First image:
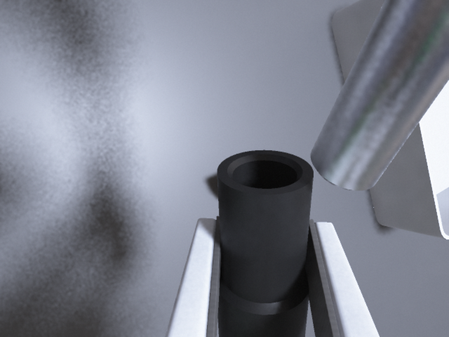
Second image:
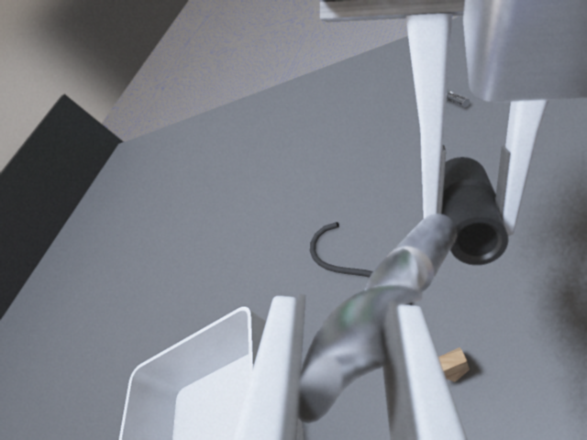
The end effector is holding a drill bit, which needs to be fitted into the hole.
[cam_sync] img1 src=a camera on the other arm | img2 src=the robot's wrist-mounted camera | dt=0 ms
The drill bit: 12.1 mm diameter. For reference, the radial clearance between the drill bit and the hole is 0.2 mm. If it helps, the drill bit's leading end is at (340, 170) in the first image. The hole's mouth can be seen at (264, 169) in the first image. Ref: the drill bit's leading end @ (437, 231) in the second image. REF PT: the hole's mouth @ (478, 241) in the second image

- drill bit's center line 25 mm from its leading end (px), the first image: (421, 32)
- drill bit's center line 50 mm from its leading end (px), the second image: (401, 279)
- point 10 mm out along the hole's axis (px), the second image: (482, 258)
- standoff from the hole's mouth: 2.1 mm
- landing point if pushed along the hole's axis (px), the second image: (437, 228)
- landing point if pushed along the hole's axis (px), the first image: (339, 180)

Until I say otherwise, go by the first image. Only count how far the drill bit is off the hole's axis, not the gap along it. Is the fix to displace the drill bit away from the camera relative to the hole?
Yes

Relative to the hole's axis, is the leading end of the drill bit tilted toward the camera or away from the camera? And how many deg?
away, 12°

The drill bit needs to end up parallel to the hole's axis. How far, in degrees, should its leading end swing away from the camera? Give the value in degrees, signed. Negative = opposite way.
-12

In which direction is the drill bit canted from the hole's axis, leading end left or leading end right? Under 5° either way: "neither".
left

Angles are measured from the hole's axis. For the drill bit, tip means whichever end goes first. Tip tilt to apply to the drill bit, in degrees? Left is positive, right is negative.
-17°

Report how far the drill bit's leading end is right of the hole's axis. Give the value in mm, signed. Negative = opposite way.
+13.7

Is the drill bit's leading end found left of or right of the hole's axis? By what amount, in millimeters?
right, 13.7 mm

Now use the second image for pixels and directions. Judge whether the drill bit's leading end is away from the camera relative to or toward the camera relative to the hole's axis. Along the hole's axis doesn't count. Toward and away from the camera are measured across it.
toward
